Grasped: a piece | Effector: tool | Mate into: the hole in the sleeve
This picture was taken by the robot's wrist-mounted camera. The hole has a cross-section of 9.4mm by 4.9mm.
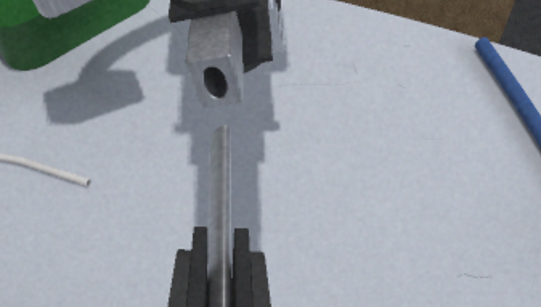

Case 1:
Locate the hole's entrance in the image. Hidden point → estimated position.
(215, 83)

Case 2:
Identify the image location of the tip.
(220, 137)

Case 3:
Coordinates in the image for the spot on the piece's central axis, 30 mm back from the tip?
(218, 267)

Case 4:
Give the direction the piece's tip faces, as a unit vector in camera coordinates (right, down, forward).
[0.01, -0.72, 0.69]

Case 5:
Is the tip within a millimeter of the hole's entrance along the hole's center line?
no

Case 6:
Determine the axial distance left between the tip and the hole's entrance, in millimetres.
11.7 mm

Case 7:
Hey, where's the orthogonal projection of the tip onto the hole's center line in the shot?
(213, 121)

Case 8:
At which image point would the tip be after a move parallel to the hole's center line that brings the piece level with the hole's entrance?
(221, 98)

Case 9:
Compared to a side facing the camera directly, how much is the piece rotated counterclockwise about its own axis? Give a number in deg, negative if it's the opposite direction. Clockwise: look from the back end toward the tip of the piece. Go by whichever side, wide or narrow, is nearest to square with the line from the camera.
-17

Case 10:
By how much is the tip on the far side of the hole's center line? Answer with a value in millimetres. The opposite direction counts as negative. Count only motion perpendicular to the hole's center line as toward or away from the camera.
4.6

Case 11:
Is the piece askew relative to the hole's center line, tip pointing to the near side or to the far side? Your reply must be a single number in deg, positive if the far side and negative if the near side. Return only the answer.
-3

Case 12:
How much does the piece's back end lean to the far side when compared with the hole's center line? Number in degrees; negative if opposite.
3

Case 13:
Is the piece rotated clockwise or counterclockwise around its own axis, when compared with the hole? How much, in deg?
clockwise, 31°

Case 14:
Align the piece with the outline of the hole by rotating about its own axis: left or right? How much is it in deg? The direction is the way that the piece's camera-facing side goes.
left, 31°

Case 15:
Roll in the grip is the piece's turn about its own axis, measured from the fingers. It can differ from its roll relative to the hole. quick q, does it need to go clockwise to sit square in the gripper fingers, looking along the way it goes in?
no

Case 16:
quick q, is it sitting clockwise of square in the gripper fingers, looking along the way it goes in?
yes

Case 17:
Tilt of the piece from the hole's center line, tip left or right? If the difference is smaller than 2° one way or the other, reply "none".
none
